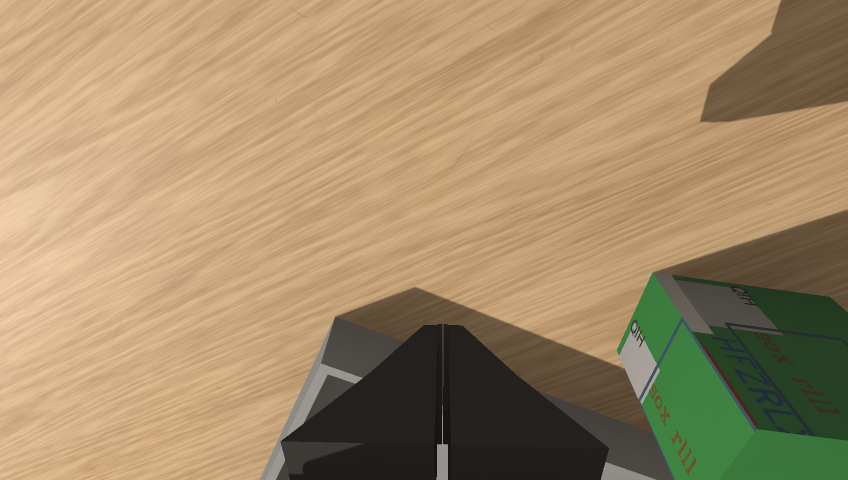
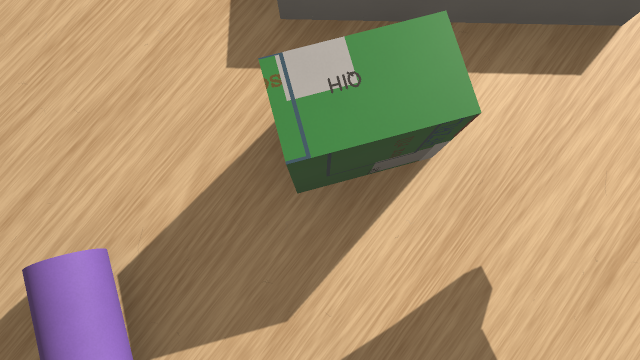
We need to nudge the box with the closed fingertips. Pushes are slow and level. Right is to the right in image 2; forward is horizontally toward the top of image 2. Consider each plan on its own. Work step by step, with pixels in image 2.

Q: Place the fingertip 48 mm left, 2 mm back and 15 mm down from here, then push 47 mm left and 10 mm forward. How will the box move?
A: Center of mass: (360, 116)
Path: (545, 106) to (425, 82)
Looking along the push, its line passes 14 mm right of the center of mass.
Pushing on the right turns it counterclockwise.
Answer: It slides, and turns counterclockwise by about 10° (seen from above).

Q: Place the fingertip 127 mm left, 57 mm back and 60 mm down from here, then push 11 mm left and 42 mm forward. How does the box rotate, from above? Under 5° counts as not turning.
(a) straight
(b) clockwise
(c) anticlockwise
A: Center of mass: (360, 116)
Path: (339, 249) to (315, 161)
Looking along the push, its line passes 22 mm left of the center of mass.
Pushing on the left turns it clockwise.
Answer: b
